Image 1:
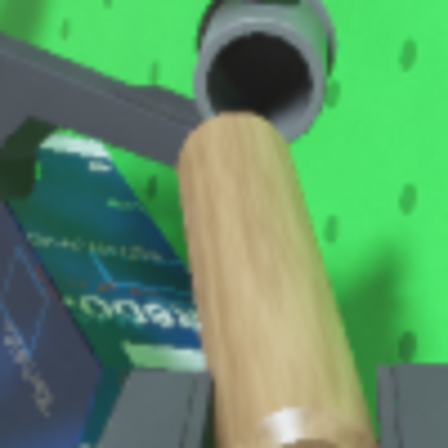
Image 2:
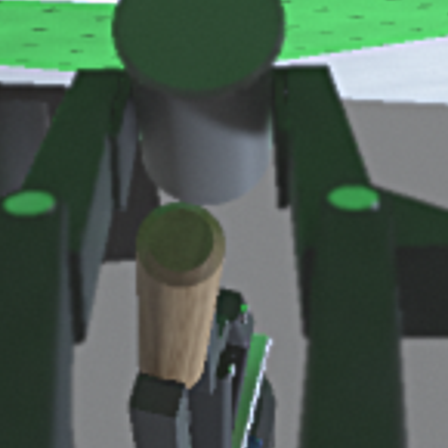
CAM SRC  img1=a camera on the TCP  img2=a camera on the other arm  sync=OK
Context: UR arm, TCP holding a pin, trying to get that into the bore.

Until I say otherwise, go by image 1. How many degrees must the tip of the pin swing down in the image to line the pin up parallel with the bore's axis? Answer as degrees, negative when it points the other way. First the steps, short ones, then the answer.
Tip at (234, 163)
50 mm back along its center line: (271, 334)
If it were straight, that would be at (209, 285)
The difference has a component of 50.5 px down in the image
At about 9.88 px/mm, that's 50.5 / 9.88 = 5.1 mm
Its back end leans asin(5.1 / 50) = 6° that way, so its tip points up in the image
Answer: 6
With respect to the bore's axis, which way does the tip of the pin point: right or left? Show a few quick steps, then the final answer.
Tip at (234, 163)
50 mm back along its center line: (271, 334)
If it were straight, that would be at (209, 285)
The difference has a component of 60.7 px right
At about 10.34 px/mm, that's 60.7 / 10.34 = 5.9 mm
Its back end leans asin(5.9 / 50) = 7° that way, so its tip points left
Answer: left
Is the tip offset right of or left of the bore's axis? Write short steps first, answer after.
Tip at (234, 163), bore at (259, 85)
Gap along the axis ≈ 25.8 mm
Pushed straight in, it lands at (243, 118)
Its miss has a component of 16.2 px left
Scale that way ≈ 7.58 px/mm
Offset = 16.2 / 7.58 = 2.1 mm
Answer: left
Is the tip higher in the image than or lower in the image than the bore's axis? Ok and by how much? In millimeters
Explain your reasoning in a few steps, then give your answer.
Tip at (234, 163), bore at (259, 85)
Gap along the axis ≈ 25.8 mm
Pushed straight in, it lands at (243, 118)
Its miss has a component of 32.3 px down in the image
Scale that way ≈ 7.54 px/mm
Offset = 32.3 / 7.54 = 4.3 mm
Answer: lower, 4.3 mm
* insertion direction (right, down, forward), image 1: [0.00, -0.37, 0.93]
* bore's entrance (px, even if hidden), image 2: (206, 149)
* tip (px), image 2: (181, 240)
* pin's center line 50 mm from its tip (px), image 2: (174, 323)
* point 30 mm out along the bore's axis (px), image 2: (212, 244)
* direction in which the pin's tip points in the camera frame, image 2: [0.07, -0.41, -0.91]
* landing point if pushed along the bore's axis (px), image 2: (172, 157)
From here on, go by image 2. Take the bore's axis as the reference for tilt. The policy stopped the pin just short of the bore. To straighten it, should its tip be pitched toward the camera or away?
Its tip should be pitched away from the camera.
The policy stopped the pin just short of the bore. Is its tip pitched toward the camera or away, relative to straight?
Its tip is pitched toward the camera.
